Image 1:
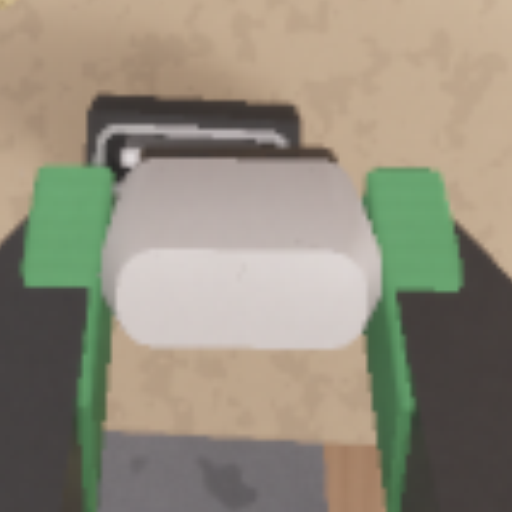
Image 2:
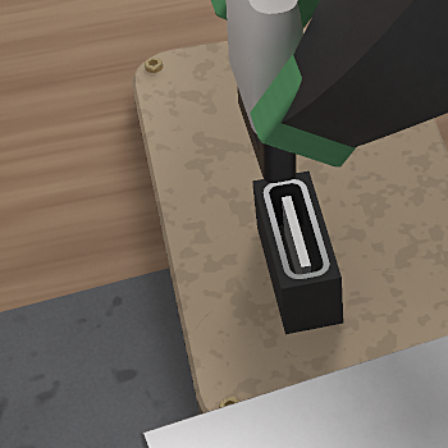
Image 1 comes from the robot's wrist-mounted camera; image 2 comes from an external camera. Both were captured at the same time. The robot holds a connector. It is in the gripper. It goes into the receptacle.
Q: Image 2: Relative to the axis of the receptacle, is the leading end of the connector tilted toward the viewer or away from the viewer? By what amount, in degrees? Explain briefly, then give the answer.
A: If it were straight, the connector would be seen about 46° from end-on
It's seen about 46° from end-on
Its tail end leans 46 - 46 = 0°
Answer: 0 degrees

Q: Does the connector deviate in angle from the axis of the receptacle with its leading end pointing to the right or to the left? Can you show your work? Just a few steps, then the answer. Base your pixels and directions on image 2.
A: Leading end at [266, 138]
30 mm back along its center line: [263, 4]
If it were straight, that would be at [254, 3]
The difference has a component of 9.1 px to the right
At about 6.18 px/mm, that's 9.1 / 6.18 = 1.5 mm
Its tail end leans asin(1.5 / 30) = 3° that way, so its leading end points to the left
Answer: Left

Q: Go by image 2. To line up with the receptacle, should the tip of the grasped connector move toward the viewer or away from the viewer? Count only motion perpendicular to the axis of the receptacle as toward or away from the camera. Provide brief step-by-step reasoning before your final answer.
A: Image 2: leading end at [266, 138], receptacle at [295, 227]
Image 1: leading end at [237, 172], receptacle at [193, 162]
Let g be the gap along the axis, d the offset away from image 2's camera, and s the offset to the right in image 2
s ≈ -3.9 mm
In image 2 it looks 16.2 mm out along the axis: 0.68 g + 0.73 d + 0.01 s = 16.2
In image 1 it looks 5.1 mm across the axis (right is positive): 0.99 d - 0.16 s = 5.1
Solving: g = 19.0 mm, d = 4.5 mm
Answer: Toward

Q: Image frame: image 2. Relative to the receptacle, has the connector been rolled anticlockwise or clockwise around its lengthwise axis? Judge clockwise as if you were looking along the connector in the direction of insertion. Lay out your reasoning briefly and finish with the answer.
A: Across its leading end, its midline runs from [250, 141] to [282, 135]
Matched to the receptacle, that would run from [250, 140] to [282, 136]
So it's rolled about 2° anticlockwise
Answer: Anticlockwise

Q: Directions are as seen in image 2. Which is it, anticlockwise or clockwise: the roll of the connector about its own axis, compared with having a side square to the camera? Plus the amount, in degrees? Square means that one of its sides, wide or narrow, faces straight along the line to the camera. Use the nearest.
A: 13 degrees anticlockwise
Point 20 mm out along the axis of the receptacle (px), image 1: [191, 202]
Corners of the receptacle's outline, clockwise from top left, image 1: [105, 131], [283, 141], [281, 193], [101, 183]
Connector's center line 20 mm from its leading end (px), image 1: [239, 231]
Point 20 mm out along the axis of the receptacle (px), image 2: [289, 150]
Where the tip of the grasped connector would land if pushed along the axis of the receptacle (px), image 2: [273, 212]
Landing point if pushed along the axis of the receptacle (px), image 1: [232, 137]

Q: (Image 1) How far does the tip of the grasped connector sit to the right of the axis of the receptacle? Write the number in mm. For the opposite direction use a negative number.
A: +5.2
